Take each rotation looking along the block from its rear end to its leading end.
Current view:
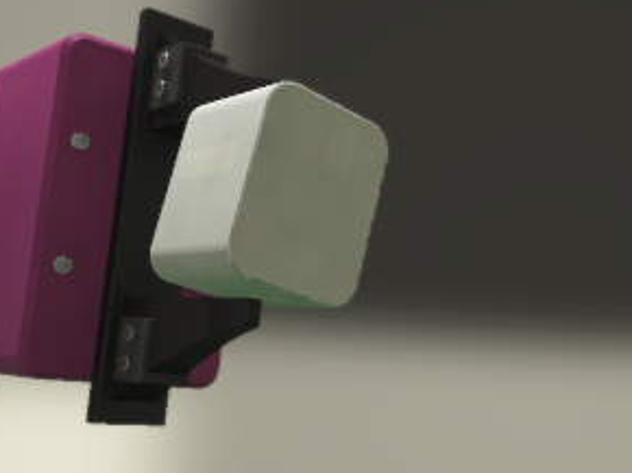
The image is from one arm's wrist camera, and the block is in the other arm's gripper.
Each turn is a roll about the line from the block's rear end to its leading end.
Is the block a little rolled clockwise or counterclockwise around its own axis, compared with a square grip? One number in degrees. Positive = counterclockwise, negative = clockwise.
+9
